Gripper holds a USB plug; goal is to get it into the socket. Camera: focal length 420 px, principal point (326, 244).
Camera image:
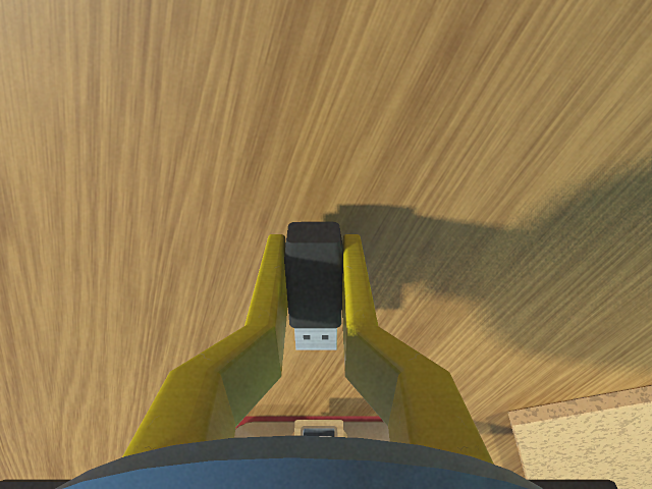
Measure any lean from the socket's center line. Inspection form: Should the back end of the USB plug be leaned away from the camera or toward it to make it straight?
The back end should be leaned 4° toward the camera.
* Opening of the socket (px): (319, 434)
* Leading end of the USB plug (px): (316, 344)
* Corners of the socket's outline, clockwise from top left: (303, 428), (334, 428), (334, 440), (302, 440)
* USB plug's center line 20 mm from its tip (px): (315, 295)
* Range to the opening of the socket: 17.9 cm
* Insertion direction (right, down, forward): [0.00, 0.75, 0.66]
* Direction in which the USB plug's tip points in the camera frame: [0.00, 0.80, 0.60]
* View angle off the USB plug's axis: 40 deg
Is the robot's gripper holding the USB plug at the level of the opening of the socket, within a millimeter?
No
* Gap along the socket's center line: 58.9 mm
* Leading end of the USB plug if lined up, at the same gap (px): (316, 344)
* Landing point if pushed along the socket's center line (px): (318, 434)
